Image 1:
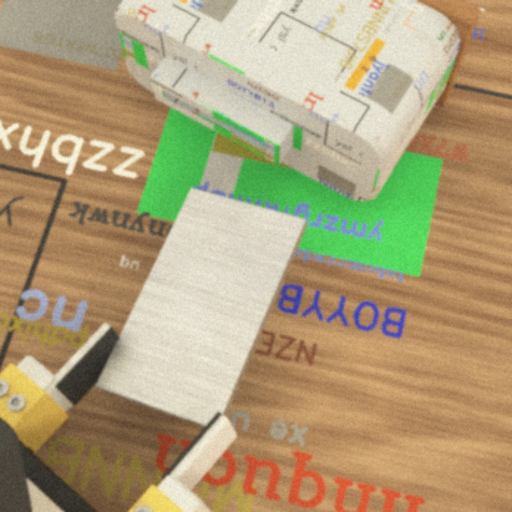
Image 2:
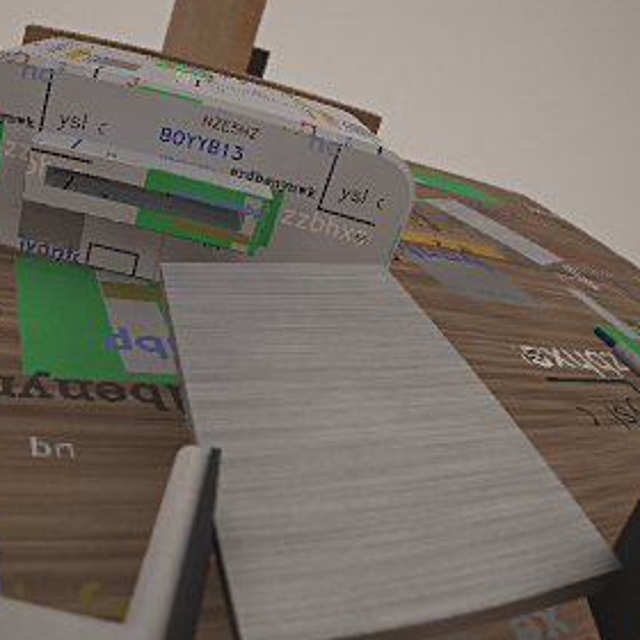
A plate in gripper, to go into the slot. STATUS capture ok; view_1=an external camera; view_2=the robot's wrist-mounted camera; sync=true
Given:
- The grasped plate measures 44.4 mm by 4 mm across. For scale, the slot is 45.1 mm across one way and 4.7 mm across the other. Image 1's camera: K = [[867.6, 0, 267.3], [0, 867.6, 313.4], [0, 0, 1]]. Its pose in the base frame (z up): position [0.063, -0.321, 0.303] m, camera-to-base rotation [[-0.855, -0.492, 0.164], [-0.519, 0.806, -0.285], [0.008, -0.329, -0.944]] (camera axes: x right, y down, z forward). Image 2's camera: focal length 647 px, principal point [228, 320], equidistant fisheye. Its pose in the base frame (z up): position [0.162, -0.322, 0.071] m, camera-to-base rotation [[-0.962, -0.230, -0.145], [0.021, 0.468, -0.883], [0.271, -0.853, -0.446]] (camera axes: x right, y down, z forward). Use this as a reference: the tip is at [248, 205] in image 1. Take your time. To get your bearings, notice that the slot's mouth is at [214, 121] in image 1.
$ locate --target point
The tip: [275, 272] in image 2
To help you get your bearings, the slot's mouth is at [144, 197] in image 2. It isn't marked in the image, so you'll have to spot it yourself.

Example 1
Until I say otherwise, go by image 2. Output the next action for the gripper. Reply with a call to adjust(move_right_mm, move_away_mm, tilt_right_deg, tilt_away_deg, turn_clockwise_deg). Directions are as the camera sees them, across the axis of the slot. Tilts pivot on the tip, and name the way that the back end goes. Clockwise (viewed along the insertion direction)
adjust(-27.4, -7.1, -9, -2, 11)
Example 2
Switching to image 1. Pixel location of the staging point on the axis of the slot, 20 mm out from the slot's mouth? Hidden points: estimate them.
[184, 162]
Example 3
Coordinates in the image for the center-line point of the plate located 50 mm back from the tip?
[191, 330]
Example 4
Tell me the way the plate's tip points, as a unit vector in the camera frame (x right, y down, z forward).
[0.37, -0.87, 0.31]
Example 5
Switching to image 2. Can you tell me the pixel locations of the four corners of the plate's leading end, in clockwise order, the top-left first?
[160, 262], [382, 263], [378, 281], [159, 281]
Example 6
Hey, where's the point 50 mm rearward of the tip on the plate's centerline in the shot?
[366, 441]
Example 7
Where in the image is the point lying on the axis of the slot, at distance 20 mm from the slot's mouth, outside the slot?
[133, 228]
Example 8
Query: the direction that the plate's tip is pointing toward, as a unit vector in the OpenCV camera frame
[-0.18, -0.50, 0.85]
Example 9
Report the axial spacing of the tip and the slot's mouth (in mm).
22 mm
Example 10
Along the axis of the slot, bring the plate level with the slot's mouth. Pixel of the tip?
[266, 232]
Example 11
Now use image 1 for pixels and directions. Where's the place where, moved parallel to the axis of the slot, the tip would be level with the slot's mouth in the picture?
[281, 158]
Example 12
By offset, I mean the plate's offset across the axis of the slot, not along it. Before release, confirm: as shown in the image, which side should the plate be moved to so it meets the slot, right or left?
Left
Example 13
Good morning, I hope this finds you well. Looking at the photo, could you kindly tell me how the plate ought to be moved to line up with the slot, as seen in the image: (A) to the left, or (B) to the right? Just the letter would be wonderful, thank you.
A
